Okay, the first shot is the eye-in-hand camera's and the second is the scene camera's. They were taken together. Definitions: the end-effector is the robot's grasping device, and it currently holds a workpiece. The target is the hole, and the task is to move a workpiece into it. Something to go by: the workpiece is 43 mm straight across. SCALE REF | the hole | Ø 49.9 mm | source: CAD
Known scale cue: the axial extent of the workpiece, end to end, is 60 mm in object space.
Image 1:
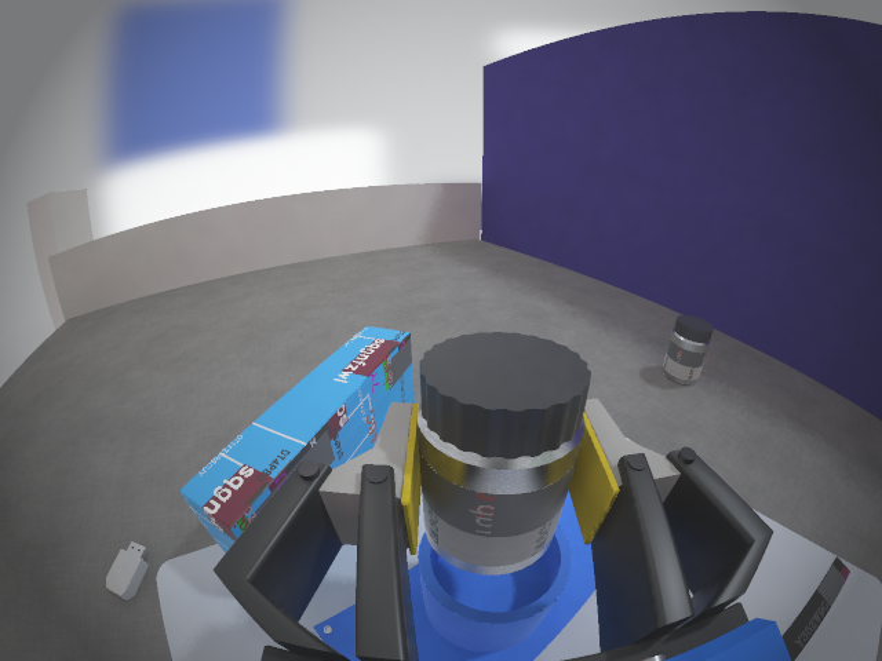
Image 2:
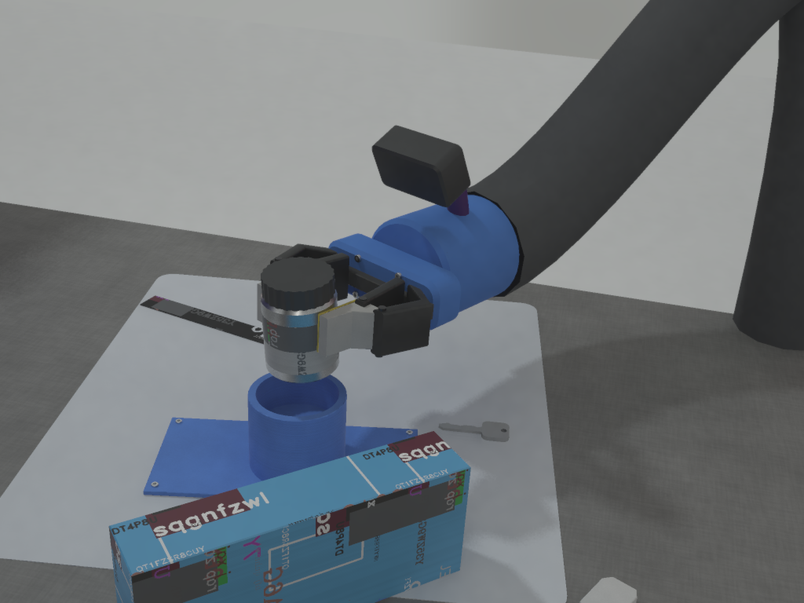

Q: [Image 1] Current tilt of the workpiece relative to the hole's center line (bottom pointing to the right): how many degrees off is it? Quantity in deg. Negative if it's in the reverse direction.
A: +1
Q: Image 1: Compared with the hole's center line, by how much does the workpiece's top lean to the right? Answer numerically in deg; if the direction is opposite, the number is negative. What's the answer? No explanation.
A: -1
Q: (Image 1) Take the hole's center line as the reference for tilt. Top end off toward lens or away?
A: away
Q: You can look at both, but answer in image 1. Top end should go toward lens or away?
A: toward
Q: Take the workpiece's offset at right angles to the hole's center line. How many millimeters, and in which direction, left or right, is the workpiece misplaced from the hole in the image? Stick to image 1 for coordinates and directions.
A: 4.3 mm, left
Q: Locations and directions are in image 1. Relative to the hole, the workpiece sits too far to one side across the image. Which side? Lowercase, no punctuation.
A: left
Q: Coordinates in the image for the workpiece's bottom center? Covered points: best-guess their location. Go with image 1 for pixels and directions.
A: (489, 524)
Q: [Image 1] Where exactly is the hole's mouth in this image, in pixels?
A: (496, 553)
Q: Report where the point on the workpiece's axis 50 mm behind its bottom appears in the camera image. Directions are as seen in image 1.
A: (502, 400)
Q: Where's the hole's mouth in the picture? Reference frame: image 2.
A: (297, 393)
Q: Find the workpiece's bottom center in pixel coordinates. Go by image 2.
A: (302, 364)
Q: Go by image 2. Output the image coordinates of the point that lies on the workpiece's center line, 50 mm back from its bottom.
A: (298, 290)
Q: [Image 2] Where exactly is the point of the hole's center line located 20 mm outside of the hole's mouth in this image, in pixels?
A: (297, 364)
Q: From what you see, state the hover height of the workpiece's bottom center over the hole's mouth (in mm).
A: 22.0 mm
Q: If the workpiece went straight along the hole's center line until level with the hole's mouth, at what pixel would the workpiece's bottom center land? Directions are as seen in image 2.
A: (302, 396)
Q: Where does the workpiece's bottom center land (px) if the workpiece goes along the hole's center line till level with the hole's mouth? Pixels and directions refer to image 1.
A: (484, 553)
